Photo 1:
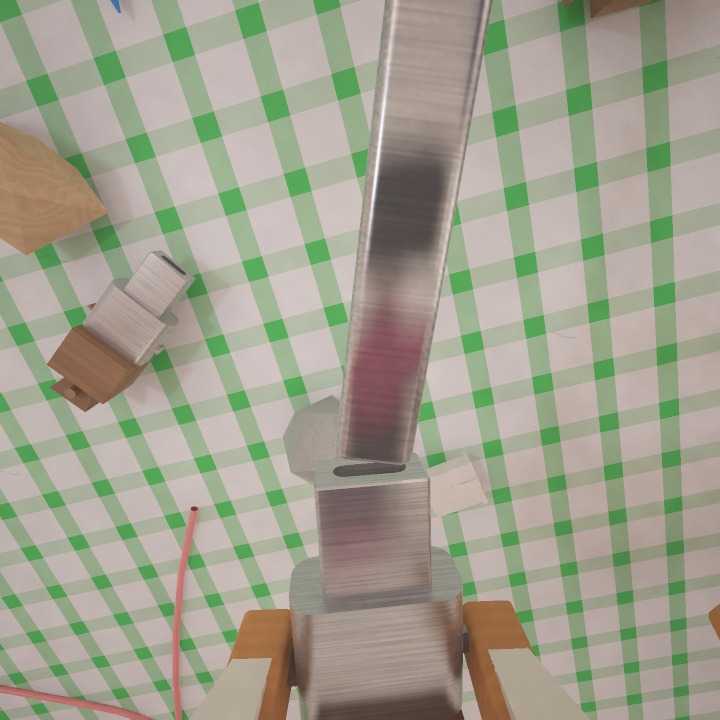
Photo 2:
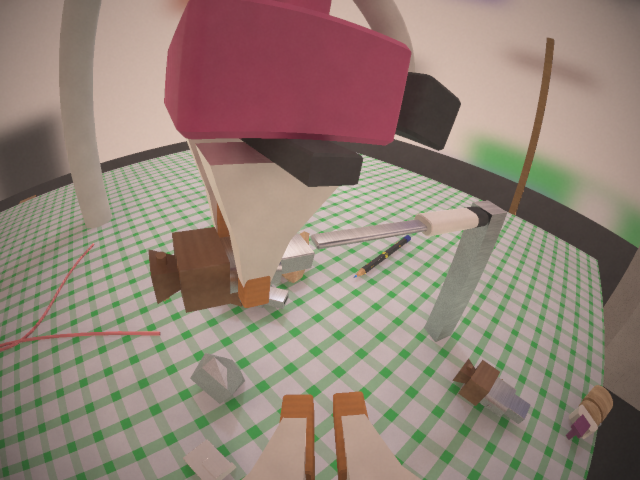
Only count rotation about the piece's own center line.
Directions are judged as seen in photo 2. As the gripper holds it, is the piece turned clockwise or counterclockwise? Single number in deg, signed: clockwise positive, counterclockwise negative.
5.0
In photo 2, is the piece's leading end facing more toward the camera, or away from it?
away
